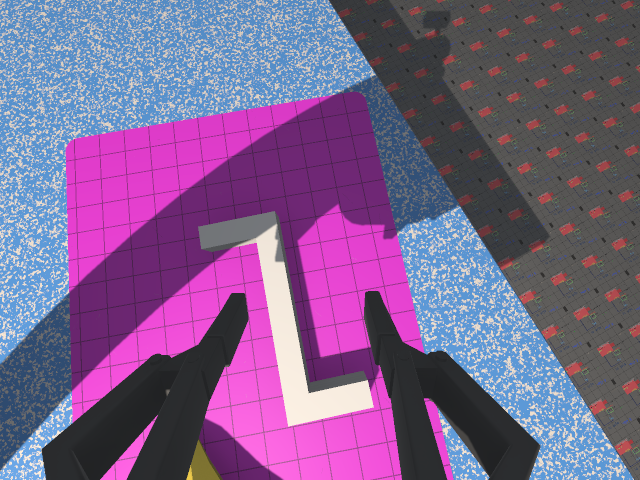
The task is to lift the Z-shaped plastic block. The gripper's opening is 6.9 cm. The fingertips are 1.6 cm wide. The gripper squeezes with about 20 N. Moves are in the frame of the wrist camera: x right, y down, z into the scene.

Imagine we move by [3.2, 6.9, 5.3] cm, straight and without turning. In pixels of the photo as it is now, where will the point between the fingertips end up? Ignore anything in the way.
[349, 375]

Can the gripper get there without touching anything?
No.
